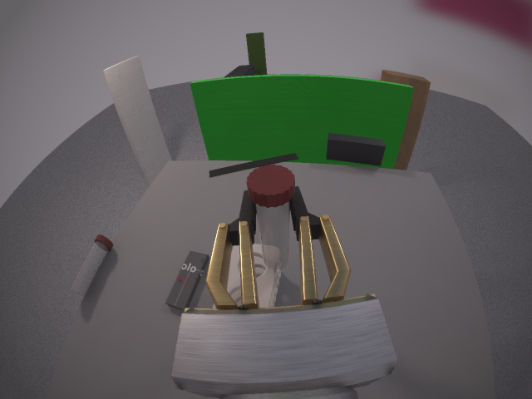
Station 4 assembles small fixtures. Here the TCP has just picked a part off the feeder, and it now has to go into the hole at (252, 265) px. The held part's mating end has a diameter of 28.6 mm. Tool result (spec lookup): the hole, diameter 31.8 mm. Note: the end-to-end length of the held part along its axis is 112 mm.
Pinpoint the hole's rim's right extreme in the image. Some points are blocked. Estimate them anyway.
[266, 262]
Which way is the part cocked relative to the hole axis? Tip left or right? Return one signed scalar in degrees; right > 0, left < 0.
-0.2
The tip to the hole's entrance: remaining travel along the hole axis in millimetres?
8 mm
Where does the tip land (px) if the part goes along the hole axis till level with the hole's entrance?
[276, 262]
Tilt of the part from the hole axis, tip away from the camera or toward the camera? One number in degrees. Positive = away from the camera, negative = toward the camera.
-0.1
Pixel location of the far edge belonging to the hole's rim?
[250, 253]
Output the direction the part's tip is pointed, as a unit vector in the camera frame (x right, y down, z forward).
[0.07, 0.72, 0.69]
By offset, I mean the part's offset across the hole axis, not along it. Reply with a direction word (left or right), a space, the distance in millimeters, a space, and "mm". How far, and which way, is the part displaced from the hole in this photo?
right 28 mm
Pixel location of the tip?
[276, 258]
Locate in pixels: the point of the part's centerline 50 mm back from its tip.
[274, 230]
